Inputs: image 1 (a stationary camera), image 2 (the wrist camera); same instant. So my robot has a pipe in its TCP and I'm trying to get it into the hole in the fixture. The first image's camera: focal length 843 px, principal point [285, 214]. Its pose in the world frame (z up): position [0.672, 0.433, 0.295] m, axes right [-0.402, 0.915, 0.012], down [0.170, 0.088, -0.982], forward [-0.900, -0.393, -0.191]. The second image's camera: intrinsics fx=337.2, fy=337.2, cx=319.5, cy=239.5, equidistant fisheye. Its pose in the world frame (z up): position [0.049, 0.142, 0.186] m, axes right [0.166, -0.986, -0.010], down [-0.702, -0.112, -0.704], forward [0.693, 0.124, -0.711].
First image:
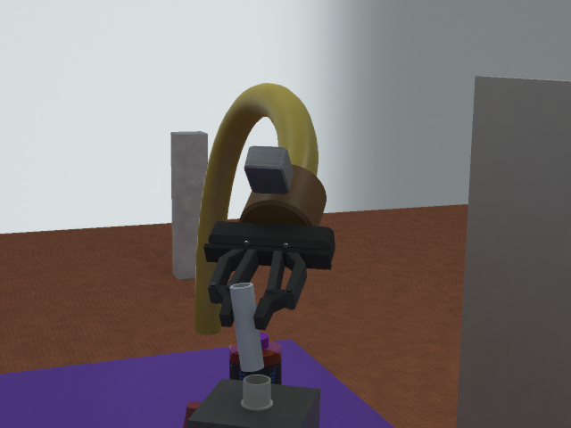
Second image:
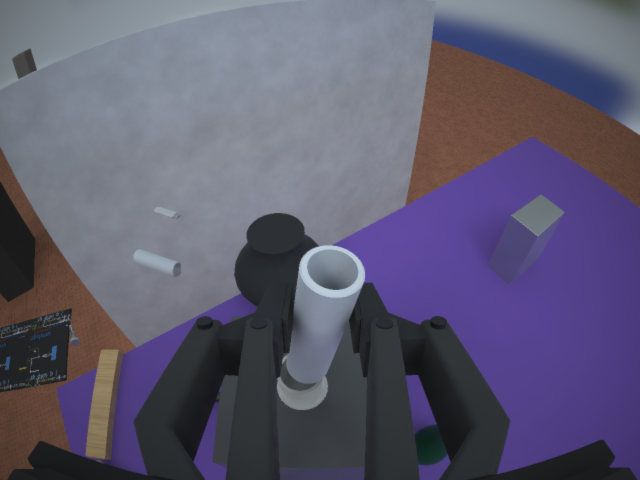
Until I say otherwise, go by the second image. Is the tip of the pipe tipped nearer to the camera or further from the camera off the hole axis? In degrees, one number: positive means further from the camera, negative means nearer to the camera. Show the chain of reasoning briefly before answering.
Tip at [307, 364]
50 mm back along its center line: [324, 302]
If it were straight, that would be at [301, 299]
The difference has a component of 4.5 px nearer to the camera
At about 2.64 px/mm, that's 4.5 / 2.64 = 1.7 mm
Its top leans asin(1.7 / 50) = 2° that way, so its tip points further from the camera
Answer: 2
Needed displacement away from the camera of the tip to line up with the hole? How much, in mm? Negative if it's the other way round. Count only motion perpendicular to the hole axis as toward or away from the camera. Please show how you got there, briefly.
The second image: tip at [307, 364], hole at [300, 372]
The first image: tip at [252, 367], hole at [257, 379]
Let g be the gap along the axis, d the offset away from the second image's camera, and s the offset to the right in the second image
s ≈ 3.8 mm
In the second image it looks 2.9 mm out along the axis: 0.38 g + 0.92 d - 0.03 s = 2.9
In the first image it looks 9.1 mm out along the axis: 0.93 g - 0.37 d + 0.05 s = 9.1
Solving: g = 9.3 mm, d = -0.6 mm
Answer: 0.6
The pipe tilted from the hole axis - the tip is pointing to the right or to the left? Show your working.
Tip at [307, 364]
50 mm back along its center line: [324, 302]
If it were straight, that would be at [301, 299]
The difference has a component of 22.3 px to the right
At about 3.21 px/mm, that's 22.3 / 3.21 = 6.9 mm
Its top leans asin(6.9 / 50) = 8° that way, so its tip points to the left
Answer: Left
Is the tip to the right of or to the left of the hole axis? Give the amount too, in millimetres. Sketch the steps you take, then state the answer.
Tip at [307, 364], hole at [300, 372]
Gap along the axis ≈ 9.3 mm
Pushed straight in, it lands at [308, 372]
Its miss has a component of 8.2 px to the right
Scale that way ≈ 2.18 px/mm
Offset = 8.2 / 2.18 = 3.8 mm
Answer: Right, 3.8 mm
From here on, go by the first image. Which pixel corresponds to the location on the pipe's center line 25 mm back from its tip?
[248, 337]
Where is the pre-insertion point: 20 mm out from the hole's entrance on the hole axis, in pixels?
[257, 355]
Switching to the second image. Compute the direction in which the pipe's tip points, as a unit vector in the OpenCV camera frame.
[-0.13, 0.69, 0.71]
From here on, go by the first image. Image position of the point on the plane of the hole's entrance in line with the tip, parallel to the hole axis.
[252, 379]
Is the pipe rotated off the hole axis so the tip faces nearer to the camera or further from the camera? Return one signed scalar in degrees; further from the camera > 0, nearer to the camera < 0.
-3
